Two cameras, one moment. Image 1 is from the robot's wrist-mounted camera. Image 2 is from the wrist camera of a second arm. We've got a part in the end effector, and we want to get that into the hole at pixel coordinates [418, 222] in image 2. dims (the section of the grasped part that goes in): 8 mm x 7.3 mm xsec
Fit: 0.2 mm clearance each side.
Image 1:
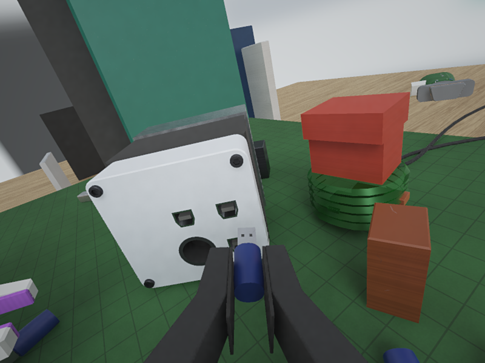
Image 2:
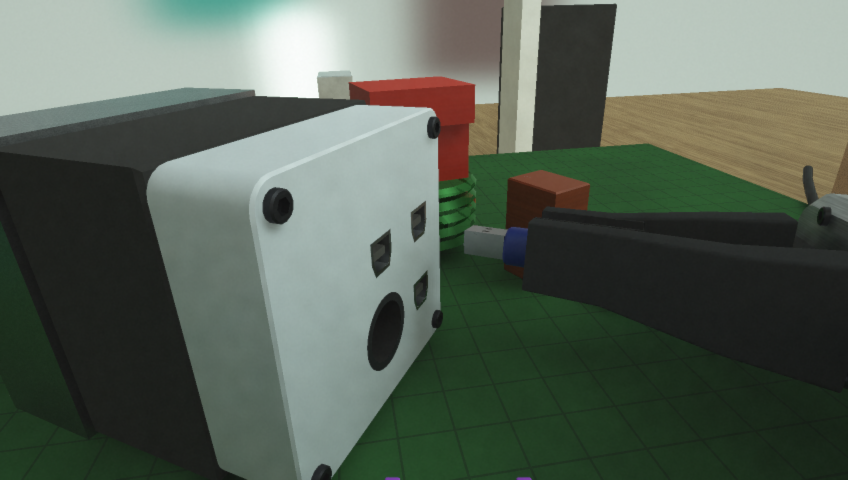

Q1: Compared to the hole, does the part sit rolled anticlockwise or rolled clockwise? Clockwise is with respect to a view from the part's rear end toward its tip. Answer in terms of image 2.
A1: clockwise
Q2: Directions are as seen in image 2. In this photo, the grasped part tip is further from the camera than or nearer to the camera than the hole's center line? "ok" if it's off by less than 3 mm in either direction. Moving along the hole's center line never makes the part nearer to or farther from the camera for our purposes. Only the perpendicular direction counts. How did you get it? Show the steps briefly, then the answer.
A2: Image 2: tip at (467, 239), hole at (418, 222)
Image 1: tip at (246, 233), hole at (227, 210)
Let g be the gap along the axis, d the offset away from image 2's camera, and s the offset downward in image 2
s ≈ 3.0 mm
In image 2 it looks 15.1 mm out along the axis: 0.92 g + 0.39 d = 15.1
In image 1 it looks 9.6 mm across the axis (right is positive): 0.99 d - 0.11 s = 9.6
Solving: g = 12.2 mm, d = 10.0 mm
Answer: further
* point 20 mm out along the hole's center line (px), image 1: (225, 236)
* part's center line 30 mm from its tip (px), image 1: (249, 288)
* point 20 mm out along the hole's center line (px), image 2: (485, 231)
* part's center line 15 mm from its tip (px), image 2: (517, 246)
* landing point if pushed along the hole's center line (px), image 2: (429, 233)
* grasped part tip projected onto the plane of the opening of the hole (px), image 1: (246, 218)
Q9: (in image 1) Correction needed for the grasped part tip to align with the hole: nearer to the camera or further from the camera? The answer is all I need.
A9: nearer
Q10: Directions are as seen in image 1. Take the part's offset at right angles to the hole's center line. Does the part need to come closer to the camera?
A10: Yes.
